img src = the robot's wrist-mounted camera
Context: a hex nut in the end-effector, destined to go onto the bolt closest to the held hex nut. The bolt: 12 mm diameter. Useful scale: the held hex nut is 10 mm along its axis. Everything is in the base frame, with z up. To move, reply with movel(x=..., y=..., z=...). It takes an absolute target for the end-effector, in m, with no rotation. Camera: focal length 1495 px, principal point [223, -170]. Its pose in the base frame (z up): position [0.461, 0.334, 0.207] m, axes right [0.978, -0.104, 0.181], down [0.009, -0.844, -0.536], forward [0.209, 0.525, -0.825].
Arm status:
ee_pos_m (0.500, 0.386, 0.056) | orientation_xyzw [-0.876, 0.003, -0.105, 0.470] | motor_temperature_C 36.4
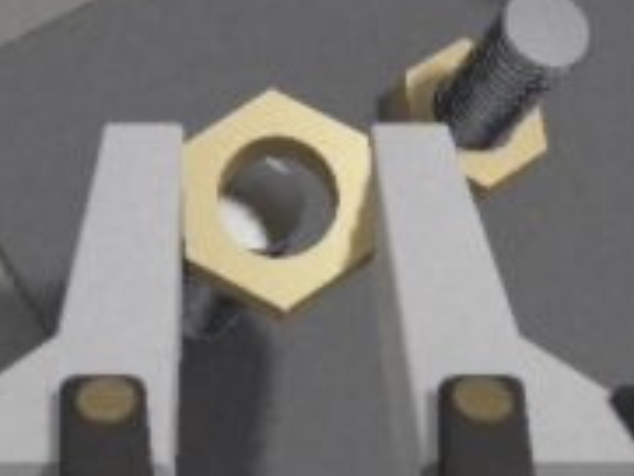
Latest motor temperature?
36.4 C
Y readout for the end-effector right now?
0.386 m
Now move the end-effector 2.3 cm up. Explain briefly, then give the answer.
Now at (0.500, 0.386, 0.056)
Move by (0.000, 0.000, 0.023)
x: 0.500 + 0.000 = 0.500
y: 0.386 + 0.000 = 0.386
z: 0.056 + 0.023 = 0.079
Answer: movel(x=0.500, y=0.386, z=0.079)
